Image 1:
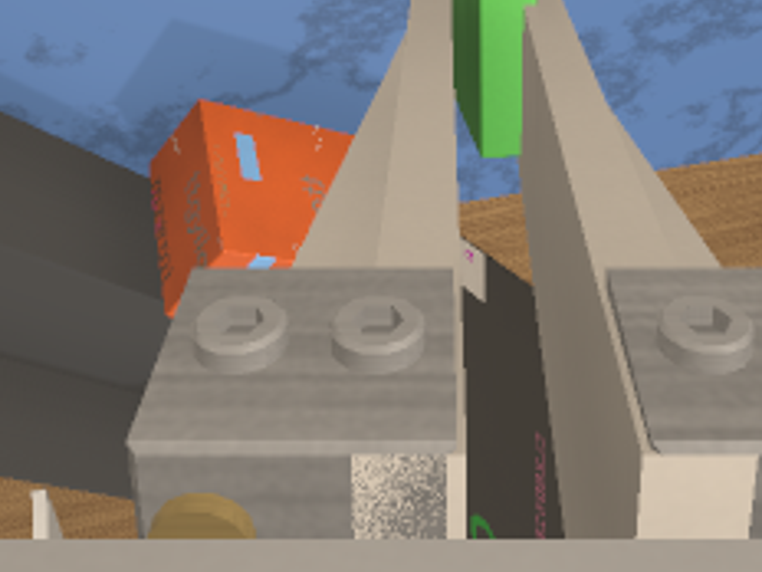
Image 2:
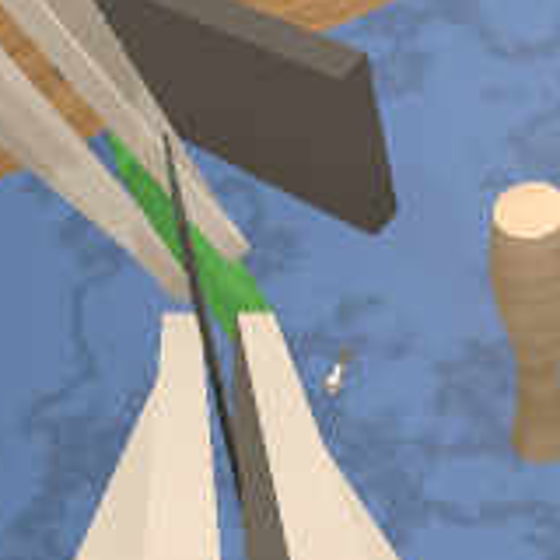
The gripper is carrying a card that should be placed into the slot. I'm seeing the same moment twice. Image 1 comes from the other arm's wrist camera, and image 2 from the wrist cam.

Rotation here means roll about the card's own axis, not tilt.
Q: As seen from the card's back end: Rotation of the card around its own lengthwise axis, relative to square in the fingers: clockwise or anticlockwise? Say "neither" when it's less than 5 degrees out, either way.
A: Anticlockwise
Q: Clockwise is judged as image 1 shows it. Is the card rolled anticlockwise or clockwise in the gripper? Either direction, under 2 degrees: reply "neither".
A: Clockwise
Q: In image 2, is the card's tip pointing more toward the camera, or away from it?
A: Away
